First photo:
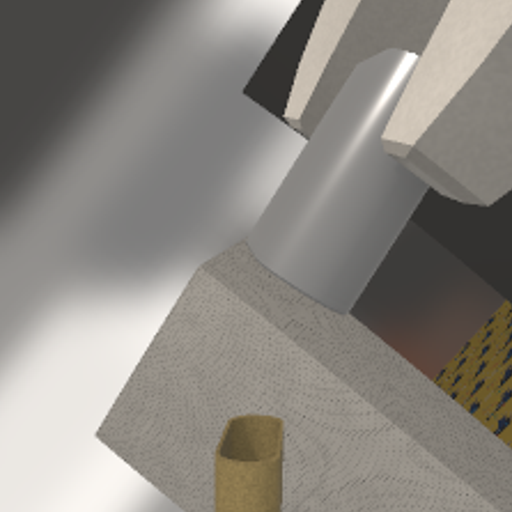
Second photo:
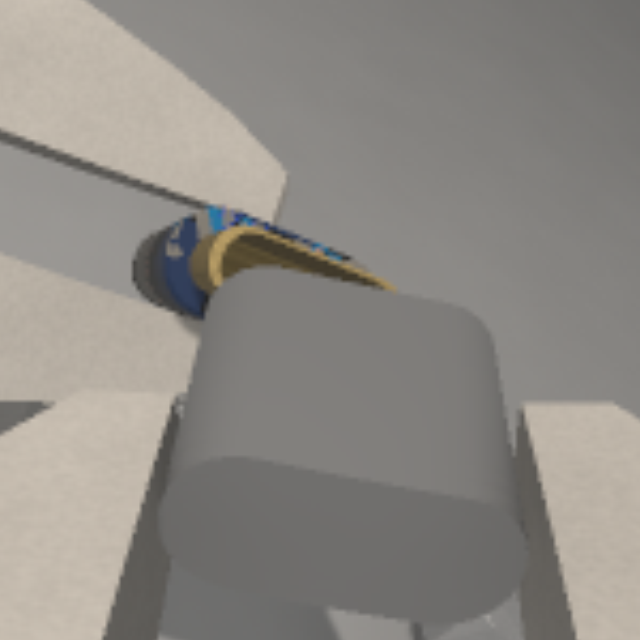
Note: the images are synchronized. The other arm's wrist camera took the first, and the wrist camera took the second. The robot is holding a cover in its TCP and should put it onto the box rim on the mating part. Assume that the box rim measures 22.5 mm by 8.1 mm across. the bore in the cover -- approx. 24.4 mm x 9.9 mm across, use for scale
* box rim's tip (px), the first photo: x=251, y=436
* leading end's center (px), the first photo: x=291, y=275
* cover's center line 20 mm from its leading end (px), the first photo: x=373, y=146
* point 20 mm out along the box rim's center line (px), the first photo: x=253, y=285
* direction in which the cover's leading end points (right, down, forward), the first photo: [-0.52, 0.82, 0.22]
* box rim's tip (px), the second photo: x=306, y=287
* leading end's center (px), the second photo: x=350, y=342
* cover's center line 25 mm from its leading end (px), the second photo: x=345, y=507
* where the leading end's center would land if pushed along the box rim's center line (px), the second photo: x=308, y=333
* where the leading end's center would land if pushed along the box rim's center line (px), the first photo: x=287, y=433

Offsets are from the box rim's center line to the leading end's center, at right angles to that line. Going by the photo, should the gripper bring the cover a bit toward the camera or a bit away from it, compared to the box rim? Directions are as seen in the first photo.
A bit toward the camera, 2 mm.

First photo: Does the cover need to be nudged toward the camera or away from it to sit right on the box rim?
Toward it

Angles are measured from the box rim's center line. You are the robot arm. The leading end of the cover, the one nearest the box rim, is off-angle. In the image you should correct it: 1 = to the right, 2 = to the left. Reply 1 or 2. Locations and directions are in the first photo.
1

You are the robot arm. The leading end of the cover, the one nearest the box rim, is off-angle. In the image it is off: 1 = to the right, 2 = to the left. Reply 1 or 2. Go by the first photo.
2

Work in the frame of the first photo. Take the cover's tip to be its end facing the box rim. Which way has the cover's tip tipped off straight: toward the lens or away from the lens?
Away from the lens, by 3°.

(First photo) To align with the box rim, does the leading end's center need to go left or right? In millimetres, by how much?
left, 5 mm

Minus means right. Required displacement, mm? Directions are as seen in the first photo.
5 mm

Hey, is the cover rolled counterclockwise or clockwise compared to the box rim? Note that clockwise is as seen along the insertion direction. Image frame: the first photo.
counterclockwise

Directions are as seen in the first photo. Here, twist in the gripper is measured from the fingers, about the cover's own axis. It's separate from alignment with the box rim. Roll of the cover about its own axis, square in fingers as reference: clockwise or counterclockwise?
clockwise

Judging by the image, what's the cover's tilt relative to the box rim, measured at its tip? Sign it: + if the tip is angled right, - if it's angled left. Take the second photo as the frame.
12°
